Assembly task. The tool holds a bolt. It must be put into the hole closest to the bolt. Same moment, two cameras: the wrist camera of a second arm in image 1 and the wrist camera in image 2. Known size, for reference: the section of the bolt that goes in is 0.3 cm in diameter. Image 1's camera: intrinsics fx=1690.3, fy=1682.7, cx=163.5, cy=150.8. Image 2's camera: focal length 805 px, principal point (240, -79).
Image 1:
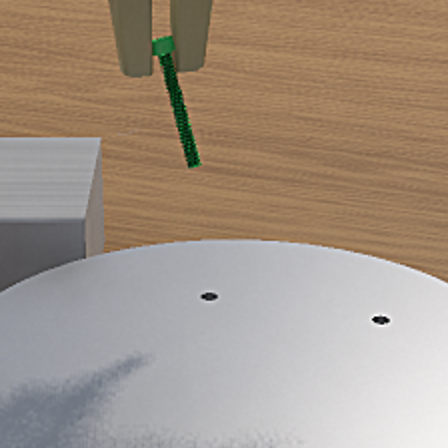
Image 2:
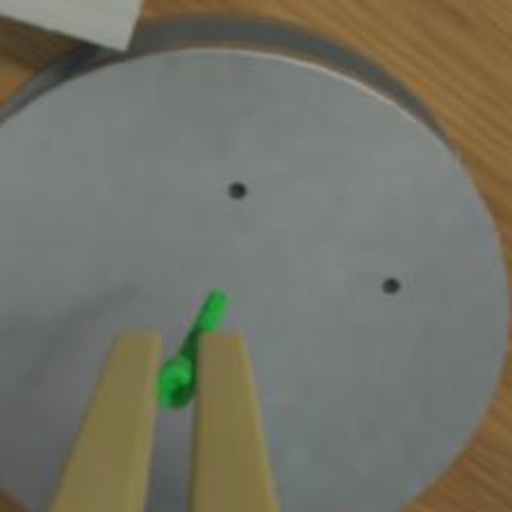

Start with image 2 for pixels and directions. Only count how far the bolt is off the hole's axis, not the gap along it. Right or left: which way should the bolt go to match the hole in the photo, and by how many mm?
Right, 2.6 mm

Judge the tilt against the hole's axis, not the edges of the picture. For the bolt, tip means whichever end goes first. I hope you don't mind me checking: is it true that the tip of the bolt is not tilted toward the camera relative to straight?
Yes

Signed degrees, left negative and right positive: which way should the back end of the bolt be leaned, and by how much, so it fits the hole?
+10°

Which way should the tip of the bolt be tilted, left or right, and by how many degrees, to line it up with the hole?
Left, 10 degrees

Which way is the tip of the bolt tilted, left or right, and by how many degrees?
Right, 10 degrees
